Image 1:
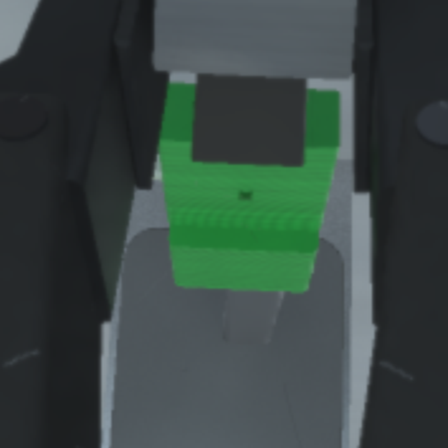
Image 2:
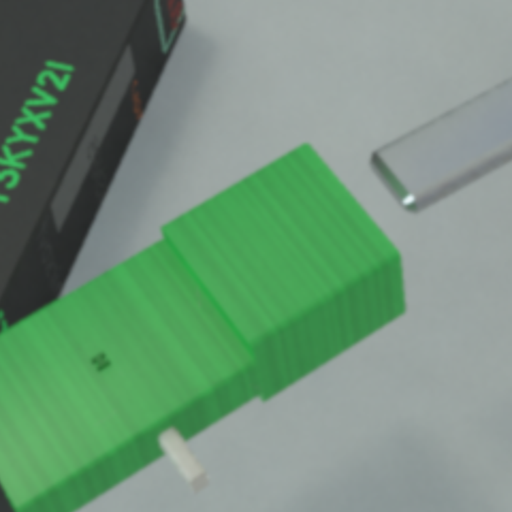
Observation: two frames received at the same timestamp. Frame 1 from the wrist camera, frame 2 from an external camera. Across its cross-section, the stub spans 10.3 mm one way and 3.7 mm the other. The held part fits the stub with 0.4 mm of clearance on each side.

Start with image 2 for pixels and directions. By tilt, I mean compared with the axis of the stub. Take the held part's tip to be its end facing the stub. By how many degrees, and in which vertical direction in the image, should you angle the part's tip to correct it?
2° down

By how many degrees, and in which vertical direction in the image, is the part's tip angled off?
2° up

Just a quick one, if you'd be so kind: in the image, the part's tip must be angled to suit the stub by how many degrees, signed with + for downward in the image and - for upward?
+2°

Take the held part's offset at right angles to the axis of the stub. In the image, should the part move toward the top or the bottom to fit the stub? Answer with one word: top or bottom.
top

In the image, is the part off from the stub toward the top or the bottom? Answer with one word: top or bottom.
bottom

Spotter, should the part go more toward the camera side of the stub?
No

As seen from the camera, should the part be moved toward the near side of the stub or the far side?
far
